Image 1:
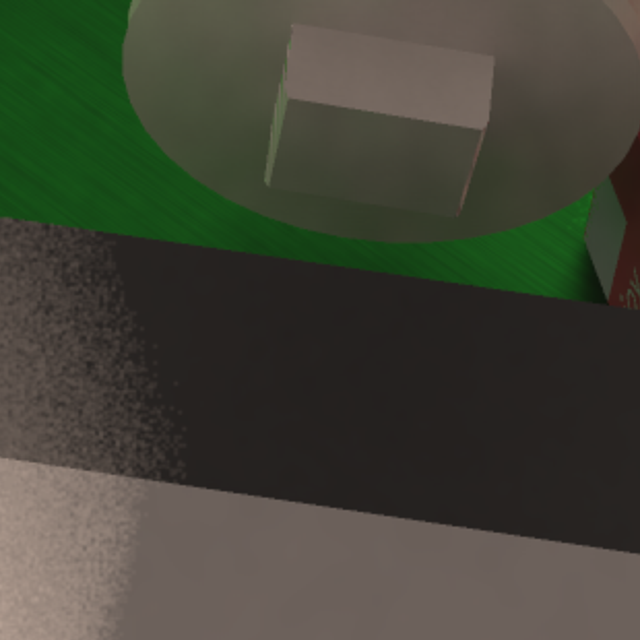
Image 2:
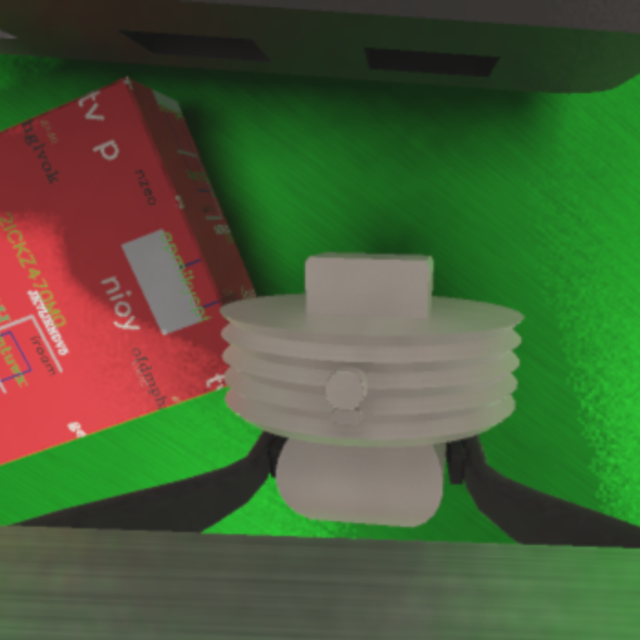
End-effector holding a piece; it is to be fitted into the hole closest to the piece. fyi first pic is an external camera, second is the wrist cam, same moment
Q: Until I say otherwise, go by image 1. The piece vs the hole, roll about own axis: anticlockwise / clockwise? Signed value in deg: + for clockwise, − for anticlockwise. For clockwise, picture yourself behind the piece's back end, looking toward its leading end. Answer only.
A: -5
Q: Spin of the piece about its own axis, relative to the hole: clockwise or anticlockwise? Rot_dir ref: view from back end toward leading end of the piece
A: Anticlockwise
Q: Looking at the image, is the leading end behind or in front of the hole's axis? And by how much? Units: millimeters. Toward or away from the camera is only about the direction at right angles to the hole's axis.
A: 3.2 mm in front
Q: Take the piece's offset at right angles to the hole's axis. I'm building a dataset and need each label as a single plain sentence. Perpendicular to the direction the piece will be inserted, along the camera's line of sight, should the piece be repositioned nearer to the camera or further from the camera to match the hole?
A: It should be repositioned further from the camera.
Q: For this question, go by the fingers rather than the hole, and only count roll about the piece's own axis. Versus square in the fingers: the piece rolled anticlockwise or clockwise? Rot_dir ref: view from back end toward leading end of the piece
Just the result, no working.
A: Anticlockwise
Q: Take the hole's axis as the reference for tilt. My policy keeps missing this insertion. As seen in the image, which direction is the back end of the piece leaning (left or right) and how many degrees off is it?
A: Left, 3 degrees
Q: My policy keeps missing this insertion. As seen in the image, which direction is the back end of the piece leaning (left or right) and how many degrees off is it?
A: Left, 3 degrees
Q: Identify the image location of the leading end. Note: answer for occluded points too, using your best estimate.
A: [373, 159]
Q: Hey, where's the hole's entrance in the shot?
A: [254, 413]
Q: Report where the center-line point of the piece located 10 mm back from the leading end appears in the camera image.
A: [382, 79]
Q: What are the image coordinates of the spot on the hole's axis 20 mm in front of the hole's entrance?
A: [286, 243]
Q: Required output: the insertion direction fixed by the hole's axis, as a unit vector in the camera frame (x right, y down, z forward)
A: [-0.17, 0.87, -0.47]
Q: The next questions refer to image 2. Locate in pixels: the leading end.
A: [372, 256]
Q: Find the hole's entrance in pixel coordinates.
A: [430, 63]
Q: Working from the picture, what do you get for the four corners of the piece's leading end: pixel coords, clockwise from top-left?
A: [308, 257], [326, 252], [430, 255], [426, 260]
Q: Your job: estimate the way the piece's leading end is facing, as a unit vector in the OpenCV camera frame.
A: [0.02, -0.94, -0.34]
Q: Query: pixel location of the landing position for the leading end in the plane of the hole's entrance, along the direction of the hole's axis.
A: [384, 55]
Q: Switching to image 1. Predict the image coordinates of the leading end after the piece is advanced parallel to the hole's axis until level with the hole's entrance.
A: [330, 406]
